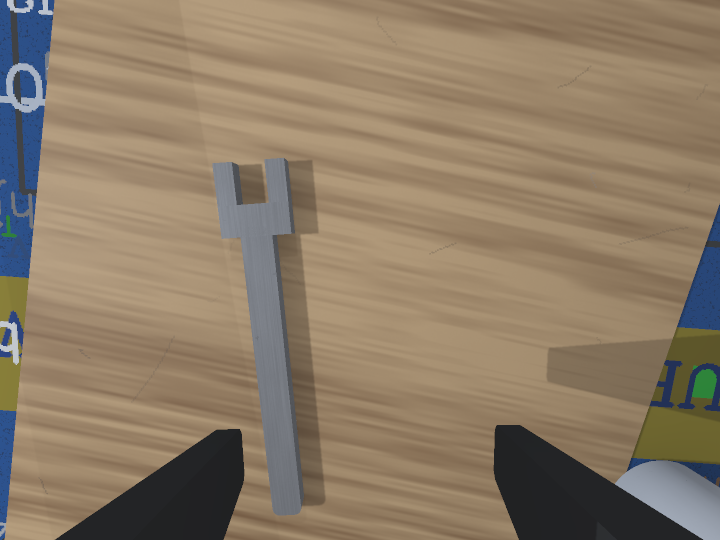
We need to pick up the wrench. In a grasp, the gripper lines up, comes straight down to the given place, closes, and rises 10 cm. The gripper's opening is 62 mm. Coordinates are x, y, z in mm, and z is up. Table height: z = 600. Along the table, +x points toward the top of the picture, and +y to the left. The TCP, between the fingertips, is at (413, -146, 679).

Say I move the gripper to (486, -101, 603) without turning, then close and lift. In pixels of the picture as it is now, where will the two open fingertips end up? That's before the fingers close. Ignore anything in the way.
(190, 185) and (332, 181)

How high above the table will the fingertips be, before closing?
3 mm

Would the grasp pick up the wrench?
Yes

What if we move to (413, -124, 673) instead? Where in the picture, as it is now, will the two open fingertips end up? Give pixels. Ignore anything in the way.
(166, 438) and (400, 435)

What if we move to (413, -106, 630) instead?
(182, 370) and (342, 367)

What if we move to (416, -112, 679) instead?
(103, 442) and (353, 439)

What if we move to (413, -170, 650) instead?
(345, 396) and (534, 393)
